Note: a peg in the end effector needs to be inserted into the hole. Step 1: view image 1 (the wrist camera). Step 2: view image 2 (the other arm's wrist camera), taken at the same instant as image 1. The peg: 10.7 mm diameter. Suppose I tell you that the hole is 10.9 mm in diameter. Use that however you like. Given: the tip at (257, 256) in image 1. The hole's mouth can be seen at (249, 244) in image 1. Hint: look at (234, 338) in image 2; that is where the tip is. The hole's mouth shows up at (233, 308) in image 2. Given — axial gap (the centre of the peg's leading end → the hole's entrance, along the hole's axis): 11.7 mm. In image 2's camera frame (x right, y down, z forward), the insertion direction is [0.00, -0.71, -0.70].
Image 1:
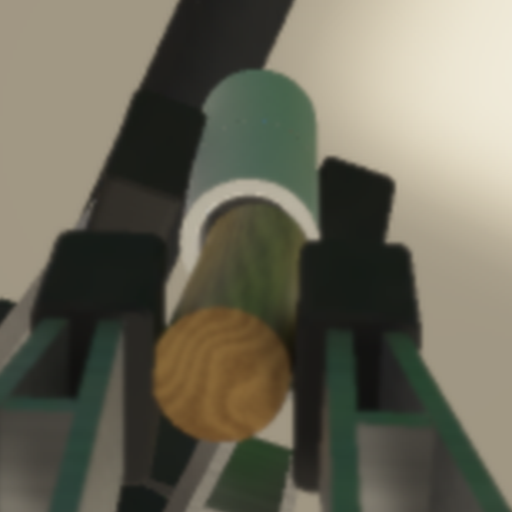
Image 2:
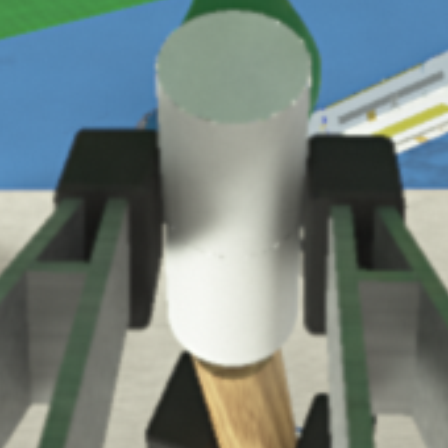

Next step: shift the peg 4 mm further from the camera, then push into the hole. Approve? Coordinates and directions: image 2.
Not yet. That move goes the wrong way. Swing the peg's back end 6° to the left and 8° nearer to the camera, pivoting on its tip. Shift the peg 4 mm nearer to the camera. Then slide it straight in.
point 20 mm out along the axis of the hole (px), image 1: (242, 323)
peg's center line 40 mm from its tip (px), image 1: (223, 366)
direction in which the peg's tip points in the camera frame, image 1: [0.08, -0.15, 0.99]
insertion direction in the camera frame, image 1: [0.04, -0.32, 0.95]
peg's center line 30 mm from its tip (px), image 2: (256, 430)
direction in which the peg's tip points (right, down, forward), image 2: [-0.10, -0.60, -0.79]
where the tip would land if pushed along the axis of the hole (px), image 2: (234, 281)
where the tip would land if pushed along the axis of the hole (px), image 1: (260, 214)

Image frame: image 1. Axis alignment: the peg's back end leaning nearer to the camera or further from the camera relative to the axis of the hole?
nearer
